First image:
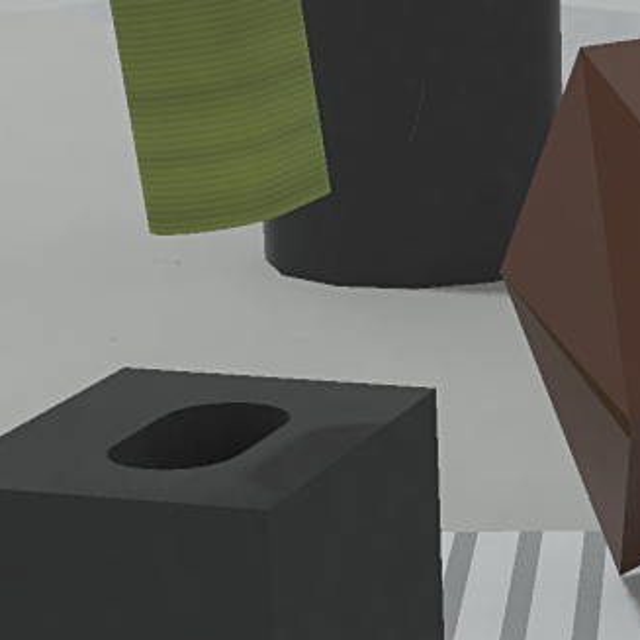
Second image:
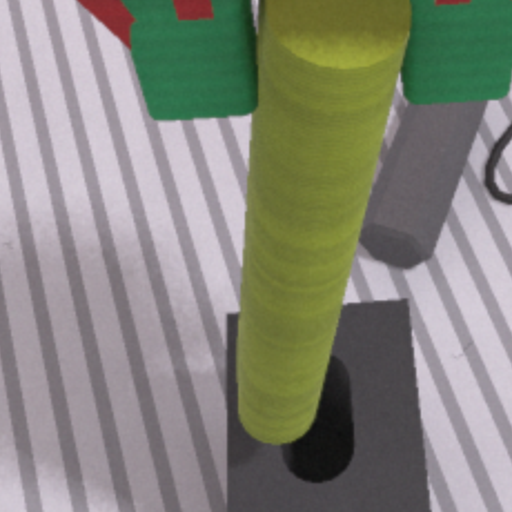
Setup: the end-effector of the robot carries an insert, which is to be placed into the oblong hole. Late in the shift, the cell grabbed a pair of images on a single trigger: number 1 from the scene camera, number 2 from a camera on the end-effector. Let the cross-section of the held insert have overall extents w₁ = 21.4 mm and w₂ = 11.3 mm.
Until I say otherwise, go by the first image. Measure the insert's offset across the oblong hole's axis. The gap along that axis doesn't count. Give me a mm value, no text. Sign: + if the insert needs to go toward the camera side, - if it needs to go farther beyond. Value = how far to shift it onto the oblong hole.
-1.9

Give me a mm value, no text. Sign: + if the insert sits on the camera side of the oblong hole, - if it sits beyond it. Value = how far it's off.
1.9

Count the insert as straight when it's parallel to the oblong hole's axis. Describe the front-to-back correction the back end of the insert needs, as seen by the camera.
Leaning toward the camera

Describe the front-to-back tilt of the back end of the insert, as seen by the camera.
Leaning away from the camera

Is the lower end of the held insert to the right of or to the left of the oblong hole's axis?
right

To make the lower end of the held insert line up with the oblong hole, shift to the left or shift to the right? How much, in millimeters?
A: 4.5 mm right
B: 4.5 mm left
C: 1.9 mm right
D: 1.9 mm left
B
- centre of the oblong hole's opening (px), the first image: [200, 434]
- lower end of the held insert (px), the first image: [241, 210]
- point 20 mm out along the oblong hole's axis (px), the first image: [187, 208]
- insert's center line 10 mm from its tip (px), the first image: [222, 93]
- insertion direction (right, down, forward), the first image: [0.01, 0.95, 0.30]
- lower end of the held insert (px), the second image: [276, 371]
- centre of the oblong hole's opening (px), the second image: [316, 414]
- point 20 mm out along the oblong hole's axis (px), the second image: [309, 367]
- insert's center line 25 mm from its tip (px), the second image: [286, 299]
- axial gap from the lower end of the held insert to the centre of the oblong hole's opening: 20.0 mm
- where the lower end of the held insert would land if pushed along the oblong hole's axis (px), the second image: [286, 417]
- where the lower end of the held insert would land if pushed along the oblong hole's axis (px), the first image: [253, 438]

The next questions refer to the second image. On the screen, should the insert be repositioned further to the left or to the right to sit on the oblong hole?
It should be repositioned further to the right.

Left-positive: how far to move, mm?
-4.9 mm
